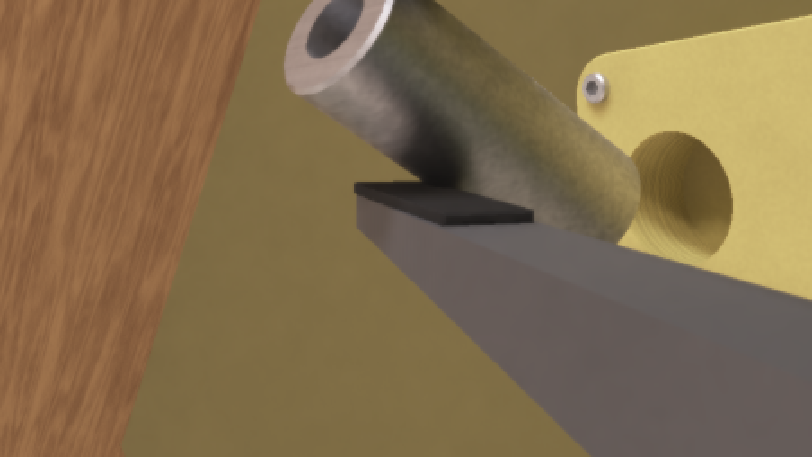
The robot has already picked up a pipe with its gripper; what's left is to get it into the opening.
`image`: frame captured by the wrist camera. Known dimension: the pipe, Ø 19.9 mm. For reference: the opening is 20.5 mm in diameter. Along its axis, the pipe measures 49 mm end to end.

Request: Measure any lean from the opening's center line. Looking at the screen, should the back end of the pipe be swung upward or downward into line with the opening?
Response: downward
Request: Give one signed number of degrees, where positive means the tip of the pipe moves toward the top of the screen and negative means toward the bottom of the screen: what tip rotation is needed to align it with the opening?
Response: 30
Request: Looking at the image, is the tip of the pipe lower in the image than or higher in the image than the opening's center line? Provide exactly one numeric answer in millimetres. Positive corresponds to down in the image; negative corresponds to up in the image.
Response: 0
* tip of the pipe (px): (580, 206)
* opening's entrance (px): (674, 198)
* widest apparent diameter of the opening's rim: 137 px
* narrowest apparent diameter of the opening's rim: 108 px
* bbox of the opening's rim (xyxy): [621, 131, 732, 266]
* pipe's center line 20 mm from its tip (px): (488, 138)
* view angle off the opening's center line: 40°
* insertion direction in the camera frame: [0.87, 0.02, 0.50]
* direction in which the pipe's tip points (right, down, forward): [0.74, 0.53, 0.41]
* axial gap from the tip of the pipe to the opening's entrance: 20 mm
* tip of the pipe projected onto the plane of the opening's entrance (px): (673, 198)
